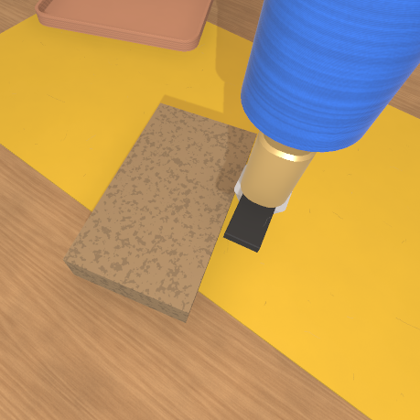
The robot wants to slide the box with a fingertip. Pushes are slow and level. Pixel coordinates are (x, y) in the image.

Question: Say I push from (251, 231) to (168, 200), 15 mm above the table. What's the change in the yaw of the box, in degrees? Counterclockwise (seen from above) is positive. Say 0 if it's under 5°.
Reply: 0
